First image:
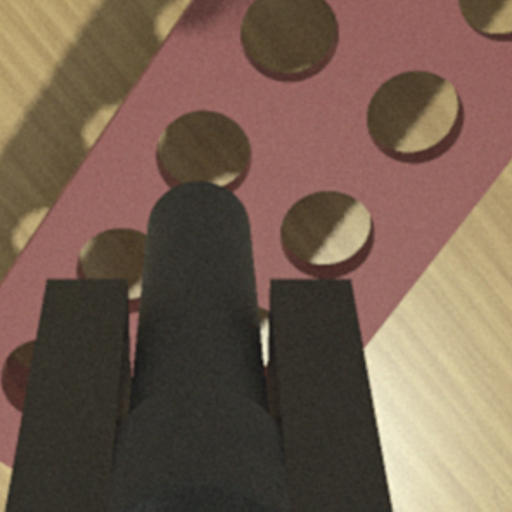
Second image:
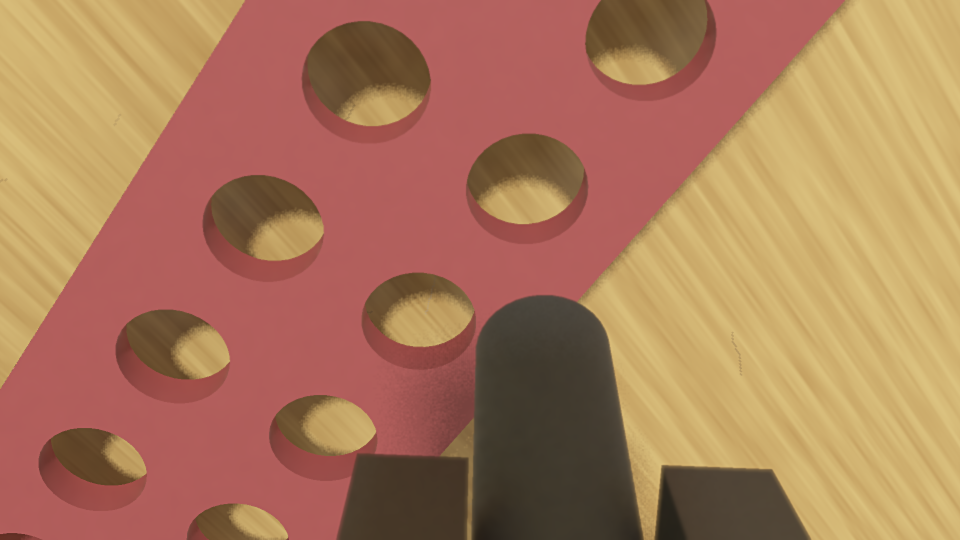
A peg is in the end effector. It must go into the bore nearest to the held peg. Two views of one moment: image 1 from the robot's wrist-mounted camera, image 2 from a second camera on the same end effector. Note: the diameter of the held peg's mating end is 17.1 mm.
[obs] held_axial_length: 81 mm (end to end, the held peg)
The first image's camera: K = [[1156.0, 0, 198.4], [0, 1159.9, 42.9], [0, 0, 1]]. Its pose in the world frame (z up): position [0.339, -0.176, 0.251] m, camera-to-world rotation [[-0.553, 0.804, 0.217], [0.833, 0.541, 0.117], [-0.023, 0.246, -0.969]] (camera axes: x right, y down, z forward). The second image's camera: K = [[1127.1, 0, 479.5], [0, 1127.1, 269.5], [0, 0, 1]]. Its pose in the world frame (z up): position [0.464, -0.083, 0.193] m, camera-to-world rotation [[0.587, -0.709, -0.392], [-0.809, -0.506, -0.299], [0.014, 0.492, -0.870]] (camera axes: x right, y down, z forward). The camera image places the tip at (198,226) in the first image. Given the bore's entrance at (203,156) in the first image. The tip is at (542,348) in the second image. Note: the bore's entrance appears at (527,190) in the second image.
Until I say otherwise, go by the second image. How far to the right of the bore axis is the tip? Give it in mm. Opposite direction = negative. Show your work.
Tip at (542,348), bore at (527,190)
Gap along the axis ≈ 41.6 mm
Pushed straight in, it lands at (526,205)
Its miss has a component of 2.5 px left
Scale that way ≈ 6.28 px/mm
Offset = 2.5 / 6.28 = 0.4 mm
So: -0.4

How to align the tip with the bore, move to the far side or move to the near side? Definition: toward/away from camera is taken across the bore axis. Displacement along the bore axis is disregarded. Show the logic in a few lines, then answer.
The second image: tip at (542,348), bore at (527,190)
The first image: tip at (198,226), bore at (203,156)
Let g be the gap along the axis, d the offset away from the second image's camera, and s the offset to the right in the second image
s ≈ -0.4 mm
In the second image it looks 20.3 mm out along the axis: 0.43 g + 0.9 d = 20.3
In the first image it looks 11.6 mm out along the axis: 0.34 g - 0.92 d + 0.2 s = 11.6
Solving: g = 41.6 mm, d = 2.7 mm
So: Near side

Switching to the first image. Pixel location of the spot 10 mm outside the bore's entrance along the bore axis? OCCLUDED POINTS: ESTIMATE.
(202,174)

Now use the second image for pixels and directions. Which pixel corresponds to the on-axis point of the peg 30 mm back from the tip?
(553,502)

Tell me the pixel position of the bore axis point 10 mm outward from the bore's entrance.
(530,218)

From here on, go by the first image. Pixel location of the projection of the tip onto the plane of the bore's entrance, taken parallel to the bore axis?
(203,143)
